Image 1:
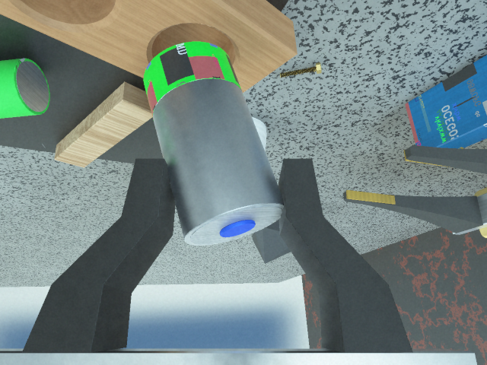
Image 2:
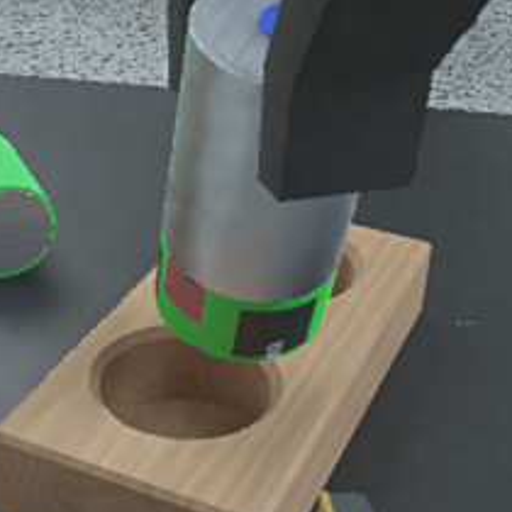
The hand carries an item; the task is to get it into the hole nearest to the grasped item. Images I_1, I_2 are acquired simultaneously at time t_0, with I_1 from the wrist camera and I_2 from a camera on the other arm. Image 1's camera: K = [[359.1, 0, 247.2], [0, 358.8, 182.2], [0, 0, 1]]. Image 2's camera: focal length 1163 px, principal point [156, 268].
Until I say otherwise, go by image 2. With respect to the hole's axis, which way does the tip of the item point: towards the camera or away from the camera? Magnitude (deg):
14° away

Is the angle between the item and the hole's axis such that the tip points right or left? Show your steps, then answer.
Tip at [239, 297]
20 mm back along its center line: [255, 221]
If it were straight, that would be at [245, 205]
The difference has a component of 9.7 px right
At about 5.51 px/mm, that's 9.7 / 5.51 = 1.8 mm
Its tail end leans asin(1.8 / 20) = 5° that way, so its tip points left
Answer: Left

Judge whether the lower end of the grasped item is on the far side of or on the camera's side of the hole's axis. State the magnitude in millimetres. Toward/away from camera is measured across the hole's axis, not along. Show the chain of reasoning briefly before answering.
Image 2: tip at [239, 297], hole at [185, 377]
Image 1: tip at [188, 75], hole at [194, 59]
Let g be the gap along the axis, d the offset away from image 2's camera, and s the offset to the right in image 2
s ≈ 9.5 mm
In image 2 it looks 15.8 mm out along the axis: 0.81 g + 0.59 d - 0.02 s = 15.8
In image 1 it looks -2.1 mm across the axis (right is positive): -0.97 d + 0.23 s = -2.1
Solving: g = 16.5 mm, d = 4.4 mm
Answer: 4.4 mm to the far side

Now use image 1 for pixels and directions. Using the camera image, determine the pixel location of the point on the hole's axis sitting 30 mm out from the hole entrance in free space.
[194, 121]

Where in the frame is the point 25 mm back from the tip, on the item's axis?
[206, 130]

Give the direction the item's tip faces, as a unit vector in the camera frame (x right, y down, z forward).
[-0.31, -0.88, 0.36]

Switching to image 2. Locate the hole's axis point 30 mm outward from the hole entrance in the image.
[191, 245]

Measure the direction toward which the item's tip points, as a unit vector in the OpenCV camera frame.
[-0.09, 0.71, 0.70]

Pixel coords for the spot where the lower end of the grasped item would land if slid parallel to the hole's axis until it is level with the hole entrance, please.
[234, 367]

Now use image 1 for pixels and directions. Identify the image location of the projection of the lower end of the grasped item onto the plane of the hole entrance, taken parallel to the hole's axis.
[188, 40]
